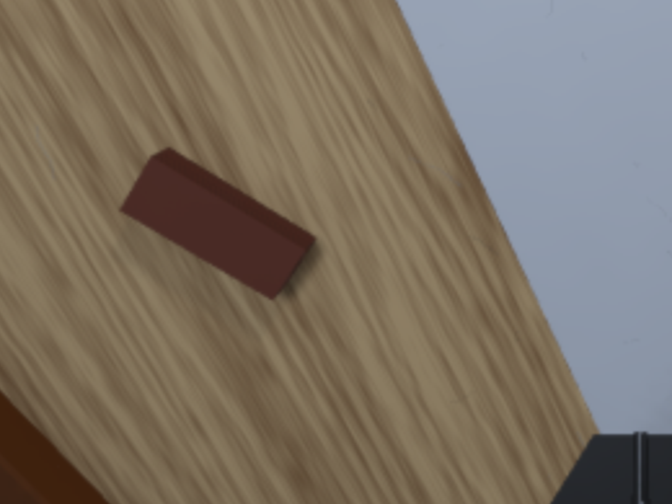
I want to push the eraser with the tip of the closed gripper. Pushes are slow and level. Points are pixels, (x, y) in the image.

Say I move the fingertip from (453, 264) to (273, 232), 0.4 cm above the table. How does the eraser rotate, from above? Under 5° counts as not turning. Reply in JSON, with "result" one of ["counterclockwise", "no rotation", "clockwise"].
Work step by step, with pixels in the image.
In the image, it goes mostly left.
The center of mass is at (220, 224).
The push's line passes through the center of mass.
Pushing left, through the center of mass, slides it with almost no turn.
Answer: {"result": "no rotation"}
